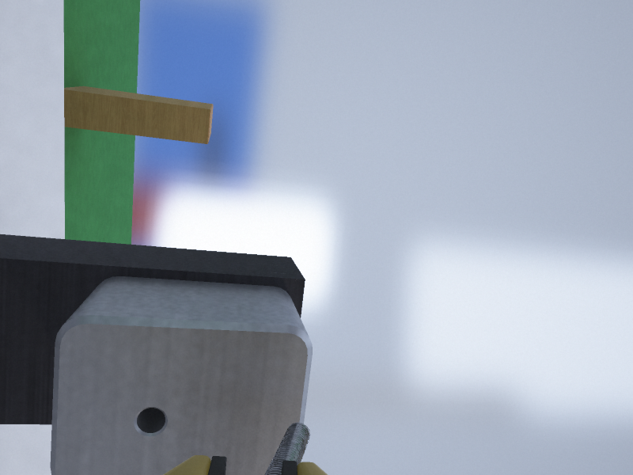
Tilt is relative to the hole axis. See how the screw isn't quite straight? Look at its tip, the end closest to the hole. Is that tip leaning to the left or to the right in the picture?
Right

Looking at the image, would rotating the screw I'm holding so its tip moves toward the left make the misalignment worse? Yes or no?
No

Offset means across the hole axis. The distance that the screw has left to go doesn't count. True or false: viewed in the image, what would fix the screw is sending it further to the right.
False

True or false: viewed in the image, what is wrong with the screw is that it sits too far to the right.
True

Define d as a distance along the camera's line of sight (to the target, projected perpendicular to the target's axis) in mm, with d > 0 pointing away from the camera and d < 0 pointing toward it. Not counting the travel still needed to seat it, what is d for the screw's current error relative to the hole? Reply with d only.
-2.0

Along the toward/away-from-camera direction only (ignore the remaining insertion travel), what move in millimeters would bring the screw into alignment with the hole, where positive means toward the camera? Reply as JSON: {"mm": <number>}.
{"mm": -2.0}

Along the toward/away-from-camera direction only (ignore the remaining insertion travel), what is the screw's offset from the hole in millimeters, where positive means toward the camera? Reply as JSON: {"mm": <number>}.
{"mm": 2.0}

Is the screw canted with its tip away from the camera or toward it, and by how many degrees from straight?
Tip away from the camera, 10°

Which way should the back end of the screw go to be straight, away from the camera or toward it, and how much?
Away from the camera, 10 degrees.
